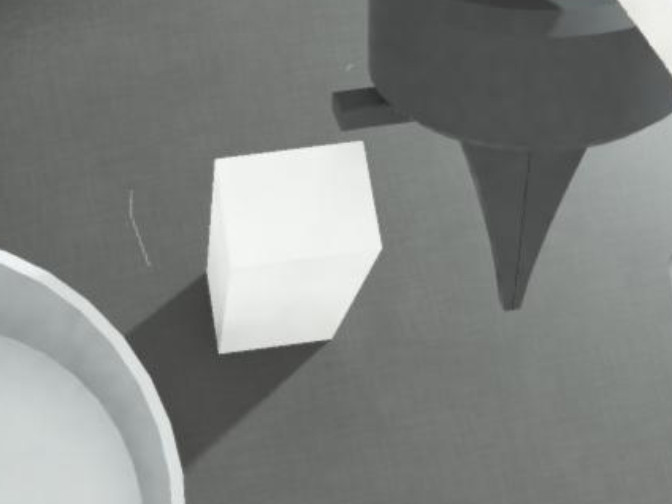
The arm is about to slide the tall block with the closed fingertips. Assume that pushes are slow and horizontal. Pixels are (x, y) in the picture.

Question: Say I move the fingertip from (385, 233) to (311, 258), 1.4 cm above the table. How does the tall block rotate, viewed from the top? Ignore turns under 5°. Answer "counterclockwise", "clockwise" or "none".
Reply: counterclockwise
